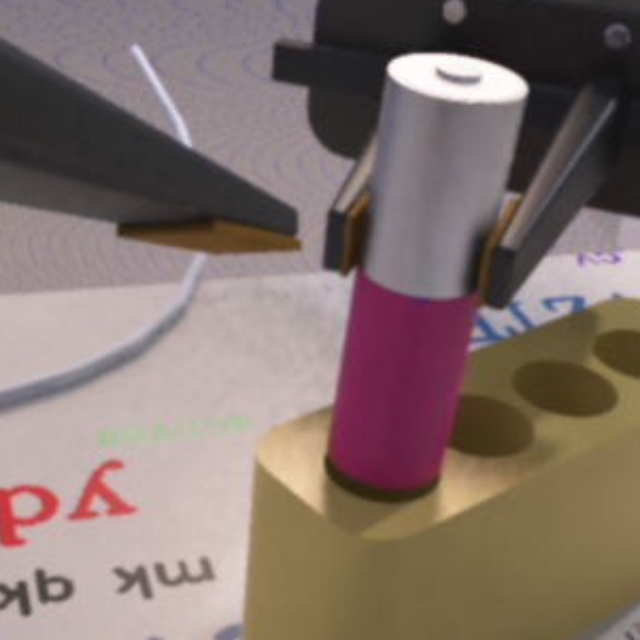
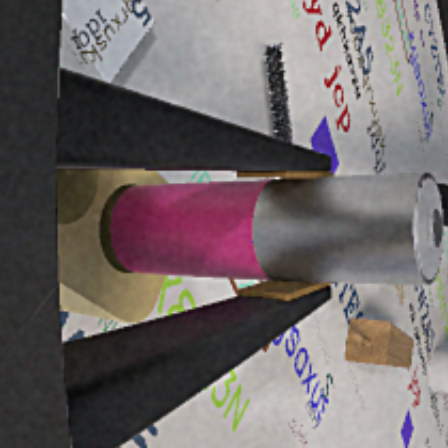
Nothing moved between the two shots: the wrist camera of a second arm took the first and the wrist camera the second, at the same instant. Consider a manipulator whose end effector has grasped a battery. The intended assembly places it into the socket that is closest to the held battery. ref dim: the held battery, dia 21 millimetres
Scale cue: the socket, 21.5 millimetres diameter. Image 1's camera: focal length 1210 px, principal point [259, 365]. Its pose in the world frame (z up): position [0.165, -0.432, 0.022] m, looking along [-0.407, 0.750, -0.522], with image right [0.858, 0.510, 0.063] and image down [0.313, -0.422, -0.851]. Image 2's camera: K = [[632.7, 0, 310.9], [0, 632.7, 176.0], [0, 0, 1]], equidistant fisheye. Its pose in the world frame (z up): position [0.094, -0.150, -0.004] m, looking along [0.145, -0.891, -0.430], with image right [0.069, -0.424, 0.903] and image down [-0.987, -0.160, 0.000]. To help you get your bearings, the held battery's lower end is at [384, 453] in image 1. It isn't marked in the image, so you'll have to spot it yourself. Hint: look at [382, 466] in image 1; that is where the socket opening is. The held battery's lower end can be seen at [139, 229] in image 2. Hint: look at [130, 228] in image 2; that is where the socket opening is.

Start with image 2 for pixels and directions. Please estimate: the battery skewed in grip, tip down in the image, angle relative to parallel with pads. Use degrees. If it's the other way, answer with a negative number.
2
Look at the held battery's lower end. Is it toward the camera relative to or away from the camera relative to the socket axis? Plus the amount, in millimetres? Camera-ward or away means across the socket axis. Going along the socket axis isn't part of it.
0.0 mm
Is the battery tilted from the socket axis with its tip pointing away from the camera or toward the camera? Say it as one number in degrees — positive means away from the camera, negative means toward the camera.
0
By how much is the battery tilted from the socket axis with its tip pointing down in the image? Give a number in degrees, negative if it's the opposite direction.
2
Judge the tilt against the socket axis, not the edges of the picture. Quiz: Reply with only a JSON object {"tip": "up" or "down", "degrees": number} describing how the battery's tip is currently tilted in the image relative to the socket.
{"tip": "down", "degrees": 2}
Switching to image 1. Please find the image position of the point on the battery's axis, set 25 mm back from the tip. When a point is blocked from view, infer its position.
[407, 334]
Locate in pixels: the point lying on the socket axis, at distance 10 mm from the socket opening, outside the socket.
[388, 421]
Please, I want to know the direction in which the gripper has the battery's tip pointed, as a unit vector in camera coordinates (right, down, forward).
[-0.10, 0.84, 0.53]
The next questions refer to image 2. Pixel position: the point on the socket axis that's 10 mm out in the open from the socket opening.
[162, 230]
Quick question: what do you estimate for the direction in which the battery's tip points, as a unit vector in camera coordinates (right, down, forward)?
[-0.90, 0.04, 0.43]
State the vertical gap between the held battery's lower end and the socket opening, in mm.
2.9
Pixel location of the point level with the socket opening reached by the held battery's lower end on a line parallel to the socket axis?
[130, 228]
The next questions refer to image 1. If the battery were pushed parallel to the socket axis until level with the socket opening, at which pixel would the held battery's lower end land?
[382, 466]
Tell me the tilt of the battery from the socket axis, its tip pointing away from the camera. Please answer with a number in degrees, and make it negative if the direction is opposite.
0
